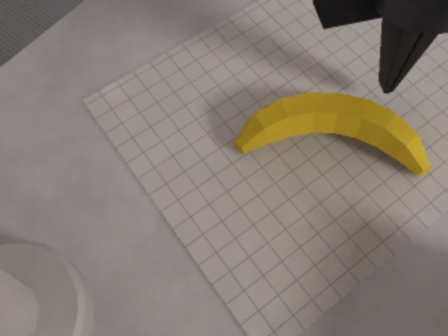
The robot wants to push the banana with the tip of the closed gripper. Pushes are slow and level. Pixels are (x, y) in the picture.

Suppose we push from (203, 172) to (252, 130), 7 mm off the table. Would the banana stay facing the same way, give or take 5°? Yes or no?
No
